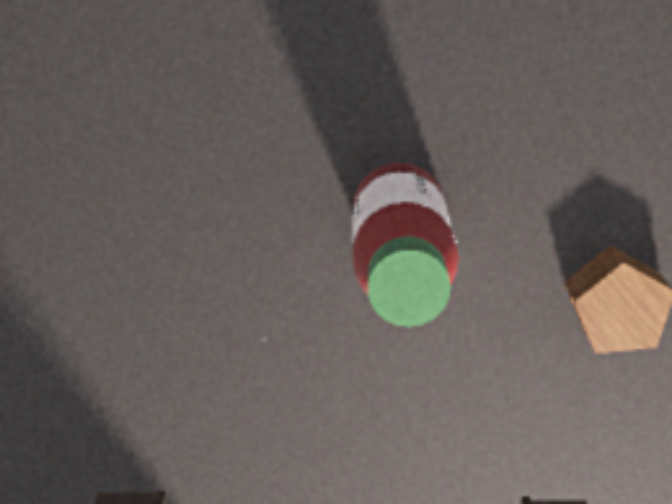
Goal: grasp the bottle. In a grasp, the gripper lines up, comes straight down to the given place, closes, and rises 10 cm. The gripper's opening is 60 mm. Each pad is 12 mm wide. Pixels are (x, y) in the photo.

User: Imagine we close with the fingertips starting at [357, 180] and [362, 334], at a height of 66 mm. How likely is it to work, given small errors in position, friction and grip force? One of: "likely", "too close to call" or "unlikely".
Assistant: unlikely
